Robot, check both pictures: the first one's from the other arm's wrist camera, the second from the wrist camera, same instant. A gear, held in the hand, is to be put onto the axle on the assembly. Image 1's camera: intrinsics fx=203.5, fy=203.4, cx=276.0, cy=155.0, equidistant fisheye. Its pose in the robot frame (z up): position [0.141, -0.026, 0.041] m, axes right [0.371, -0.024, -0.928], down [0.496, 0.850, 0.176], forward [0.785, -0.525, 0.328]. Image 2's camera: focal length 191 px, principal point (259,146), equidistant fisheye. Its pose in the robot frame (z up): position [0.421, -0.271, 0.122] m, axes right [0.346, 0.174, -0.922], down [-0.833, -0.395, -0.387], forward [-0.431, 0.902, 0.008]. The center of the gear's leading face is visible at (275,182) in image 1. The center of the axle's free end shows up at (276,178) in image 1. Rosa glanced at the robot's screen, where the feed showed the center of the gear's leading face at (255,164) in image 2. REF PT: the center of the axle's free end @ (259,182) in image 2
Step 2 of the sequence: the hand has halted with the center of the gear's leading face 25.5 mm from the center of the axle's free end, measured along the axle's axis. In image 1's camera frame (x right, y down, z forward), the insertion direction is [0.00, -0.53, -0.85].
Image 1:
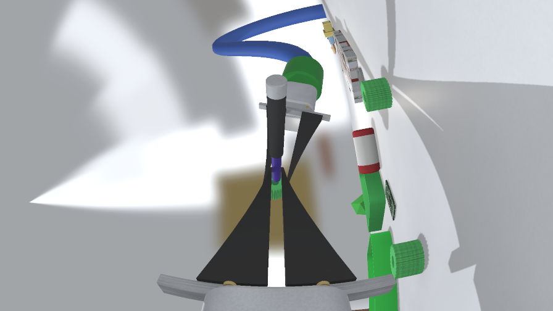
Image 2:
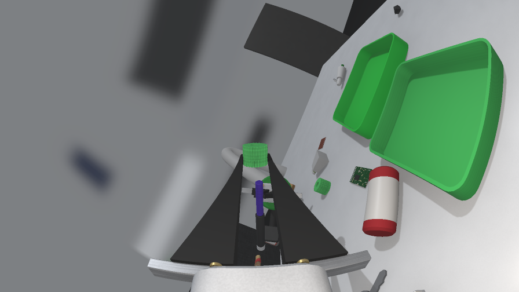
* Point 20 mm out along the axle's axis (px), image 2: (258,165)
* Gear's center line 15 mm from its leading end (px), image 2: (255,148)
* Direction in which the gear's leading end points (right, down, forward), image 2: [0.01, 0.98, 0.19]
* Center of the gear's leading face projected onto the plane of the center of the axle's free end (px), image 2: (256,186)
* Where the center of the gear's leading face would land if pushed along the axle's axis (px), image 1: (274,171)

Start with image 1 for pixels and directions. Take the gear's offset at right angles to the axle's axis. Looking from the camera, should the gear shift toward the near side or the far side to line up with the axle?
Near side

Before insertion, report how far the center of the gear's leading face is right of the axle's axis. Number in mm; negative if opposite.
-2

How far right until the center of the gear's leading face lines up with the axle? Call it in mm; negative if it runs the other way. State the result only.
2

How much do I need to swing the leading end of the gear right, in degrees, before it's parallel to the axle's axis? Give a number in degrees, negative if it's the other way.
-2.1

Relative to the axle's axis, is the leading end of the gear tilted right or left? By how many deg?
Right, 2.1 degrees

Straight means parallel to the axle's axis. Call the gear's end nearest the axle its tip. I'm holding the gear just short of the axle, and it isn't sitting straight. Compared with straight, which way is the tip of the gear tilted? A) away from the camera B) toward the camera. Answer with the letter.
A

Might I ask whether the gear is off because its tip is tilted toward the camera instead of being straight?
No
